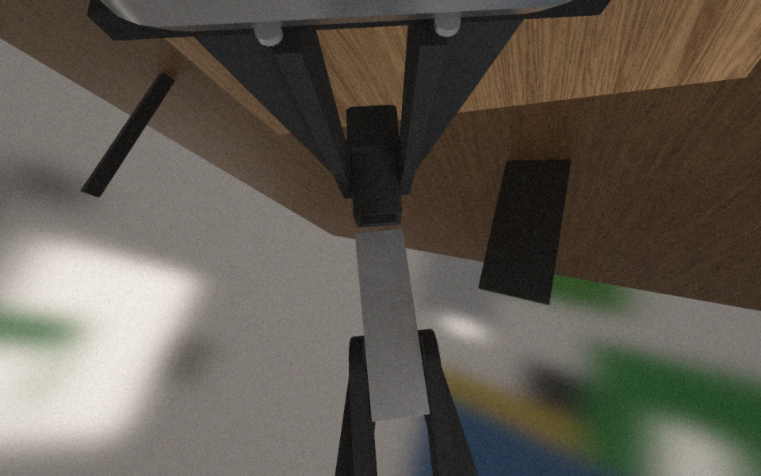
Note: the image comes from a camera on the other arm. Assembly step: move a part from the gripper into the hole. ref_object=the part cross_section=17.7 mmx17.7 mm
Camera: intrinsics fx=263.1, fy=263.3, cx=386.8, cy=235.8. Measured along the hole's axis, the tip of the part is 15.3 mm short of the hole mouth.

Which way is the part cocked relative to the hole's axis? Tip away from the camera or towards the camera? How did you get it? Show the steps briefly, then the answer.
Tip at (379, 237)
50 mm back along its center line: (395, 375)
If it were straight, that would be at (387, 373)
The difference has a component of 3.5 px towards the camera
At about 0.86 px/mm, that's 3.5 / 0.86 = 4.1 mm
Its rear end leans asin(4.1 / 50) = 5° that way, so its tip points away from the camera
Final answer: Away
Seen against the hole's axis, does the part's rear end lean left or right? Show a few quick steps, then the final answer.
Tip at (379, 237)
50 mm back along its center line: (395, 375)
If it were straight, that would be at (387, 373)
The difference has a component of 8.0 px right
At about 2.84 px/mm, that's 8.0 / 2.84 = 2.8 mm
Its rear end leans asin(2.8 / 50) = 3° that way, so its tip points left
Final answer: Right
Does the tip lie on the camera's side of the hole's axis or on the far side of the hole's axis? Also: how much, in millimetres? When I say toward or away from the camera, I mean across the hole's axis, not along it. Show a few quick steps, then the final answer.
Tip at (379, 237), hole at (378, 220)
Gap along the axis ≈ 15.3 mm
Pushed straight in, it lands at (377, 200)
Its miss has a component of 19.6 px towards the camera
Scale that way ≈ 0.64 px/mm
Offset = 19.6 / 0.64 = 30.6 mm
Final answer: Camera's side, 30.6 mm
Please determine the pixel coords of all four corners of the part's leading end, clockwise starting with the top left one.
(354, 233), (402, 227), (400, 240), (359, 245)
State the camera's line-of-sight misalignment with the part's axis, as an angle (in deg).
73°
